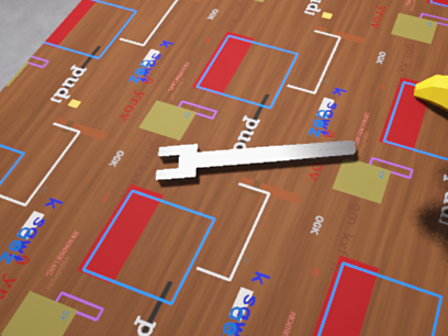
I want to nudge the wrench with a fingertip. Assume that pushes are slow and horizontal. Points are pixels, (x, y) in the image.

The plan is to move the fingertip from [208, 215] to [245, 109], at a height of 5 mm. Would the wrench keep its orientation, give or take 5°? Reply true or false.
false
